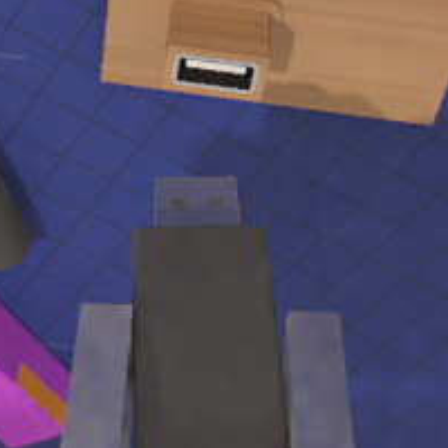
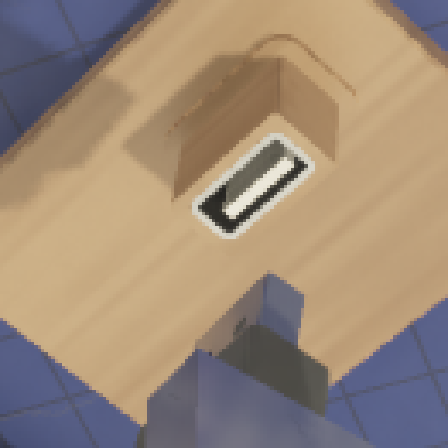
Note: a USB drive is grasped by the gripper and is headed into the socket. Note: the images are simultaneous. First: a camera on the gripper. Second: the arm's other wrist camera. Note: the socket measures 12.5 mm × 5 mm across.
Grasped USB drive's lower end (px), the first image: [194, 186]
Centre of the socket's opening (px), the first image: [215, 73]
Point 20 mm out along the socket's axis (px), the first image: [211, 156]
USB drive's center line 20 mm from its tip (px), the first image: [201, 289]
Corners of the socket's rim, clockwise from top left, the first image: [179, 56], [255, 67], [249, 90], [175, 80]
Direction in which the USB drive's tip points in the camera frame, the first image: [-0.05, -0.74, 0.67]
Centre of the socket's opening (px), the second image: [251, 187]
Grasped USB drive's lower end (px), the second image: [249, 318]
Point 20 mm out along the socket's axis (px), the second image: [239, 292]
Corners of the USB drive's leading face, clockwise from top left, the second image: [193, 341], [269, 268], [307, 294], [230, 366]
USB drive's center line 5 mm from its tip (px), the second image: [242, 352]
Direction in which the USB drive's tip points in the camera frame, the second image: [0.16, -0.63, 0.76]
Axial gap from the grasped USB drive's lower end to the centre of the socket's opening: 27 mm
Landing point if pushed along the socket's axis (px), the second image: [265, 172]
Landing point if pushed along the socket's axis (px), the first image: [201, 73]
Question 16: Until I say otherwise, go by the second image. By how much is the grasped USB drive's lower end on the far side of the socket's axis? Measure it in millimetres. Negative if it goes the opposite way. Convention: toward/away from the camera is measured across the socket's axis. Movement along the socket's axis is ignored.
-2
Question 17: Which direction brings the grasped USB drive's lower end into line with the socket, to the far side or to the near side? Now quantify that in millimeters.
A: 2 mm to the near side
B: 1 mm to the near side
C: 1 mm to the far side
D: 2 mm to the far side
D
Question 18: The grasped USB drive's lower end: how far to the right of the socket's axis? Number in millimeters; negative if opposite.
1
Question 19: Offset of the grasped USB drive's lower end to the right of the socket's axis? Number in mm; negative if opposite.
1
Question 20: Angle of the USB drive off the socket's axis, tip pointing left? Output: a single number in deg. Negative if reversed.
-3
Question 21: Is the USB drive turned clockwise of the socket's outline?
No.
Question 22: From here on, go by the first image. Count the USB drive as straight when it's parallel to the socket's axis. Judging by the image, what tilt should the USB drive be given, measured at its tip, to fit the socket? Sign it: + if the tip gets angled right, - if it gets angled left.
5°
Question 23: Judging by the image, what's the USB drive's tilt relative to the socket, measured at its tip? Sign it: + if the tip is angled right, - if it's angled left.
-5°
